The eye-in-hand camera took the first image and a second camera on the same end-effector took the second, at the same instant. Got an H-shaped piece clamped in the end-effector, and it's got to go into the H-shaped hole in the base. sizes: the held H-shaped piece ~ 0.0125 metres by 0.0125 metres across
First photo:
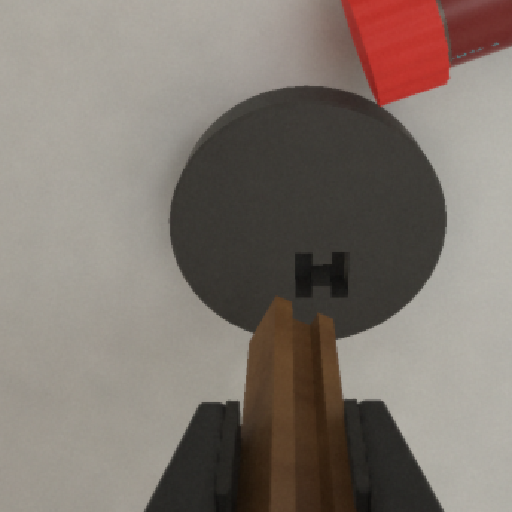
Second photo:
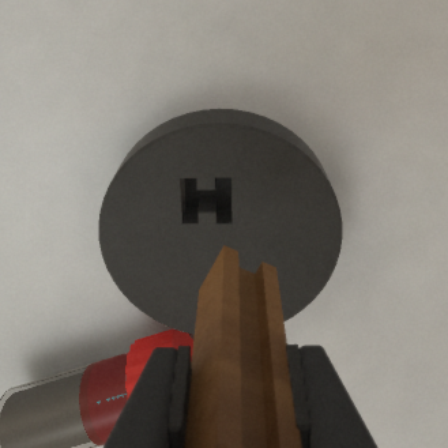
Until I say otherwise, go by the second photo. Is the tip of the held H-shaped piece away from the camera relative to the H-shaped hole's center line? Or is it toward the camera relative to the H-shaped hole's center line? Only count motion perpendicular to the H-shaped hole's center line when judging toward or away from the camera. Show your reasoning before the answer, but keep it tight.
The second photo: leading end at (237, 276), H-shaped hole at (206, 201)
The first photo: leading end at (290, 327), H-shaped hole at (321, 275)
Let g be the gap along the axis, d the offset away from the second photo's camera, and s the offset to the right in the second photo
s ≈ 8.2 mm
In the second photo it looks 15.5 mm out along the axis: 0.46 g + 0.89 d - 0.06 s = 15.5
In the first photo it looks 9.5 mm out along the axis: 0.57 g - 0.81 d - 0.13 s = 9.5
Solving: g = 25.4 mm, d = 4.8 mm
Answer: Away

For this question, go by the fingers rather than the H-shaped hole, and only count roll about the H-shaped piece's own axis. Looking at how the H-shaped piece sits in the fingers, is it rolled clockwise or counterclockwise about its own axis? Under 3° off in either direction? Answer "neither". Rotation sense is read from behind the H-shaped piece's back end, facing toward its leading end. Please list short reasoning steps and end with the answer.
Across its leading end, its midline runs from (214, 267) to (259, 286)
Square in the fingers, that would run from (212, 277) to (262, 276)
So it's rolled about 27° clockwise
Answer: Clockwise

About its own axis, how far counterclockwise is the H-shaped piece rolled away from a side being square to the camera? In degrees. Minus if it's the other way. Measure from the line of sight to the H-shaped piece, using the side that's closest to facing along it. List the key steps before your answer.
Across its leading end, its midline runs from (214, 267) to (259, 286)
Square to the camera, that would run from (212, 277) to (262, 276)
So it's rolled about 27° clockwise
Answer: -27

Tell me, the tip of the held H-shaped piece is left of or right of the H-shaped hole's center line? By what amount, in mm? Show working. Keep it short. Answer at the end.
Leading end at (237, 276), H-shaped hole at (206, 201)
Gap along the axis ≈ 25.5 mm
Pushed straight in, it lands at (236, 218)
Its miss has a component of 30.8 px right
Scale that way ≈ 3.75 px/mm
Offset = 30.8 / 3.75 = 8.2 mm
Answer: Right, 8.2 mm

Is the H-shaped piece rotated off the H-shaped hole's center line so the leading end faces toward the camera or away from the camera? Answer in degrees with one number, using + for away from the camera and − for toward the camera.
0

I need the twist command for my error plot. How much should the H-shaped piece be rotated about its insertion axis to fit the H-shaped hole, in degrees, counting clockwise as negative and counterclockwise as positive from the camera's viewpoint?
27°

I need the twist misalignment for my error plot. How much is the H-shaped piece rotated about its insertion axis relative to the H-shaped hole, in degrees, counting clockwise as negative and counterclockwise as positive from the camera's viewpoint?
-27°
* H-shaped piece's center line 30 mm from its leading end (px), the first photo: (292, 463)
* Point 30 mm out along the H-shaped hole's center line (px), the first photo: (331, 364)
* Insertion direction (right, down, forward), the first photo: [0.00, -0.38, 0.93]
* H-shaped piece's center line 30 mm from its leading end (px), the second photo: (238, 391)
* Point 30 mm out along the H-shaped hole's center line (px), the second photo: (199, 268)
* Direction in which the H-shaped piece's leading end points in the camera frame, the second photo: [0.00, -0.31, 0.95]
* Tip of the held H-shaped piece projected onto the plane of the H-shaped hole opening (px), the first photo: (289, 258)

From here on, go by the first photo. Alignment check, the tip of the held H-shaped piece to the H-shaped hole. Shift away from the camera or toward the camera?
Away

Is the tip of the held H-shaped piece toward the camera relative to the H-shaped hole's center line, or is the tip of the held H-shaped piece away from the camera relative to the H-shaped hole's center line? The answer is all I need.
Toward

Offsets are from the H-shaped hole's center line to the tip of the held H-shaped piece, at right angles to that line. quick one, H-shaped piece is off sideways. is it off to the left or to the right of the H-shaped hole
to the left
